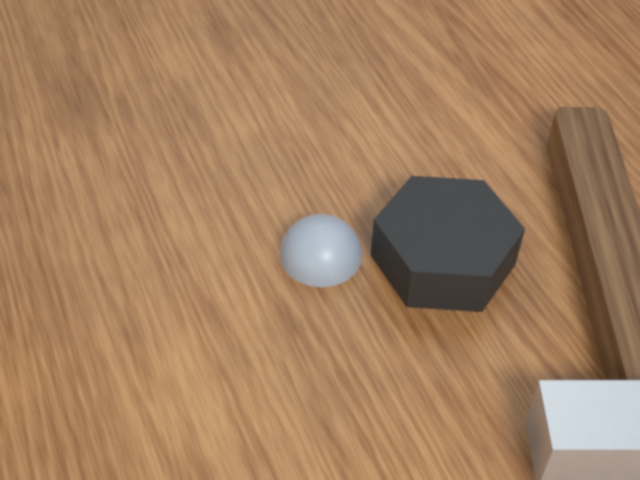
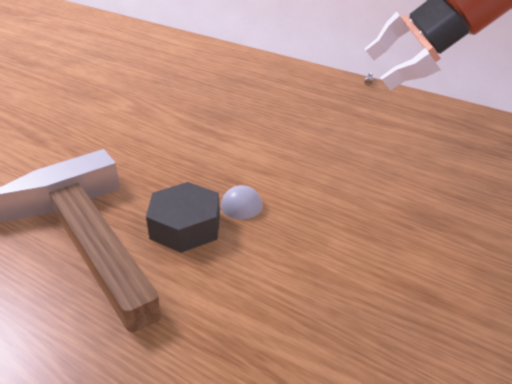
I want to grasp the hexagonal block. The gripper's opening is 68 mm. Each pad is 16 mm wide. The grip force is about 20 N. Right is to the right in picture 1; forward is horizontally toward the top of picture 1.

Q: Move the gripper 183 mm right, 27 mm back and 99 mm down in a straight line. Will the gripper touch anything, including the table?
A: Yes.
